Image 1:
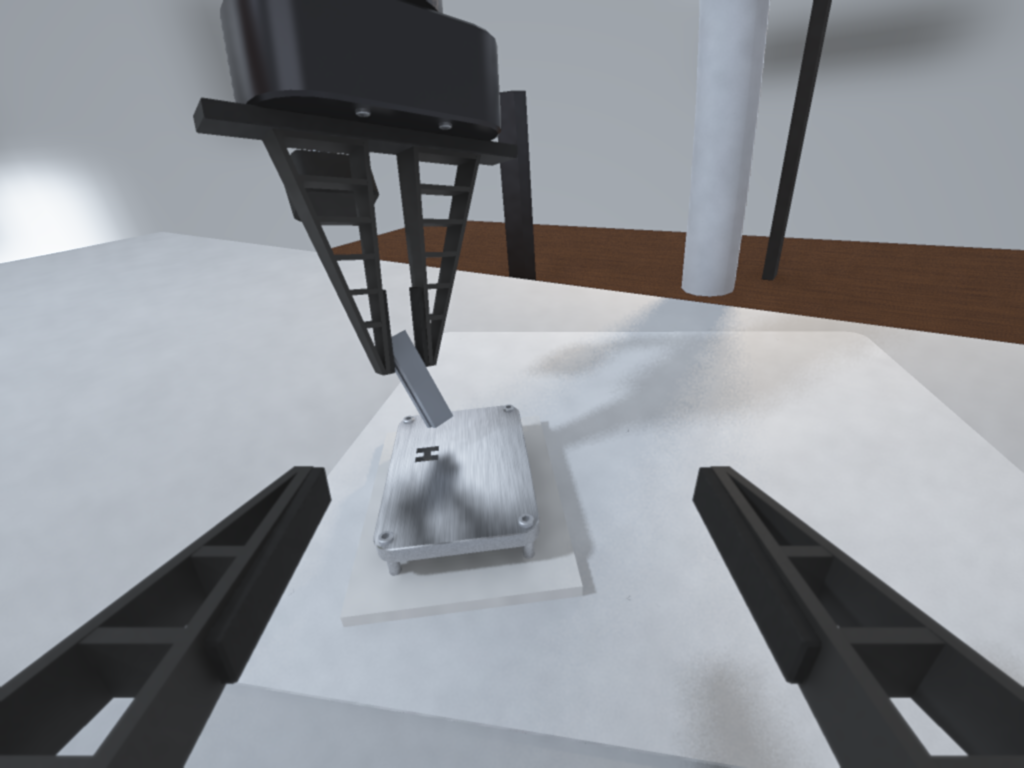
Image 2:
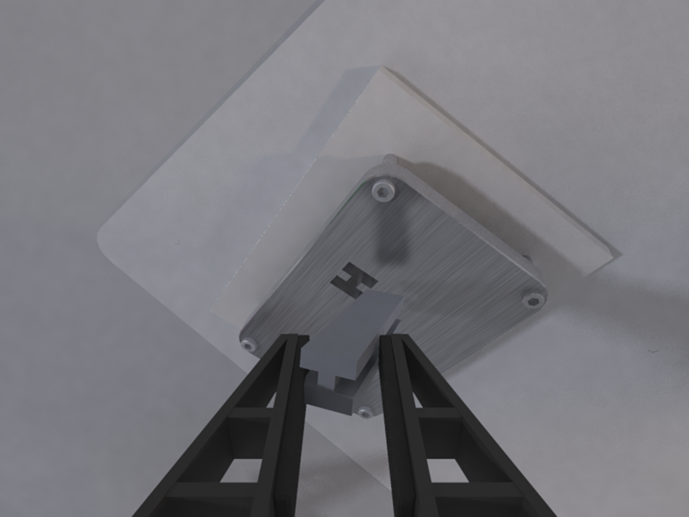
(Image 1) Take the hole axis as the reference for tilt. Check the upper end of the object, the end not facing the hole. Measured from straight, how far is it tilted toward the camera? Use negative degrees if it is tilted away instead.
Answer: -20°
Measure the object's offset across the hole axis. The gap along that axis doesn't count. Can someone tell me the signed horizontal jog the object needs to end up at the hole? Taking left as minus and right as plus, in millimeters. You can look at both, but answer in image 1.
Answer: -9.0 mm
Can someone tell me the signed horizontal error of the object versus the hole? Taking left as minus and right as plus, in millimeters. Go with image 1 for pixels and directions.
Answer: +9.0 mm
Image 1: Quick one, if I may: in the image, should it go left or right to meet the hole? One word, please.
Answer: left
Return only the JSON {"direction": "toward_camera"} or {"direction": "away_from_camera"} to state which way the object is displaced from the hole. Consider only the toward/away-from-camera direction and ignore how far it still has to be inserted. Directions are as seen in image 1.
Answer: {"direction": "away_from_camera"}
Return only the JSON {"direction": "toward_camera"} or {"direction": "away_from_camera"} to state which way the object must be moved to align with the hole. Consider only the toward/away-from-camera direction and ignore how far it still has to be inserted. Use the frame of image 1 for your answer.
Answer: {"direction": "toward_camera"}
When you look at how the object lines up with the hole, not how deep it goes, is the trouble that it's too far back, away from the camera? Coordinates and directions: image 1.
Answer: Yes
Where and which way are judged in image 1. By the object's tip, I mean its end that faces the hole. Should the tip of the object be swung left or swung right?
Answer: It should be swung left.
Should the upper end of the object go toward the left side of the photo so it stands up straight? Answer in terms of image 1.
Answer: No
